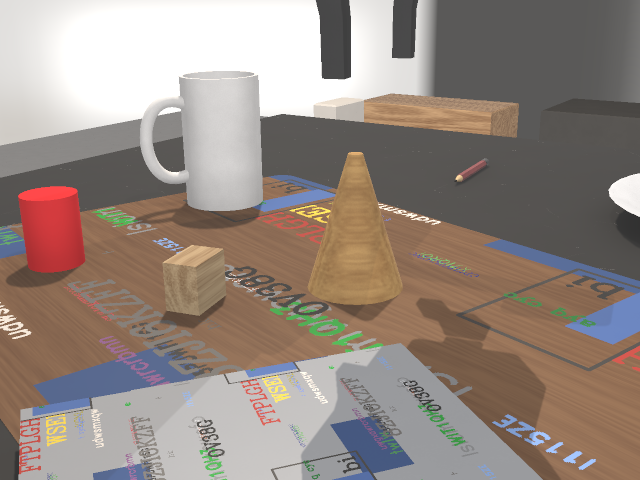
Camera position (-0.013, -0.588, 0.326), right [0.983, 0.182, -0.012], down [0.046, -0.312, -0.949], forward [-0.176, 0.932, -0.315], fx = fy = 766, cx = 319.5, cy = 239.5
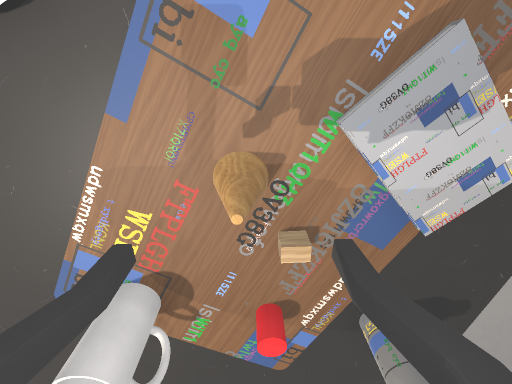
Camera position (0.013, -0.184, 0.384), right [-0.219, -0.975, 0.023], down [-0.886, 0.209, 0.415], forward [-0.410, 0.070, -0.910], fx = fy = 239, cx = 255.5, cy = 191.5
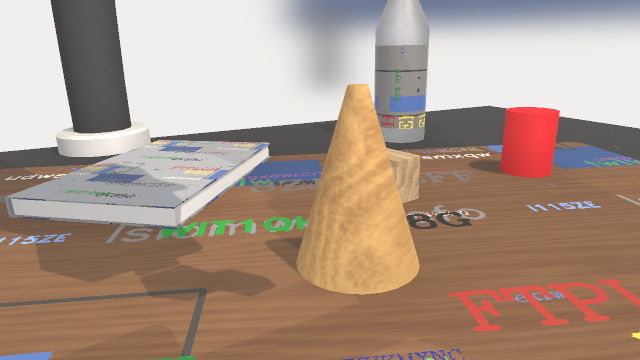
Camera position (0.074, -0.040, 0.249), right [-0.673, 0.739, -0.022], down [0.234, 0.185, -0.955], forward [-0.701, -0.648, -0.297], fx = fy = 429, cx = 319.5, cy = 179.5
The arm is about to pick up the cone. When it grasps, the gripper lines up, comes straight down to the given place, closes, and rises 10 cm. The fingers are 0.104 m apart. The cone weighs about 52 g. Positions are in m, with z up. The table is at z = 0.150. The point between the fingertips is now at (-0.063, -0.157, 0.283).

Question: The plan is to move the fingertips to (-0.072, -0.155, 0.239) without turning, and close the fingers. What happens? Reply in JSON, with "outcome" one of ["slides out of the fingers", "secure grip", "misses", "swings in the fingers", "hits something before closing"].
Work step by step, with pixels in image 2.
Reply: Open fingertips: (164, 222) and (311, 219)
Their height above the table: 0.089 m
Way in: clear.
Between the pads: nothing. They close 0.006 m short of it.
Answer: {"outcome": "misses"}
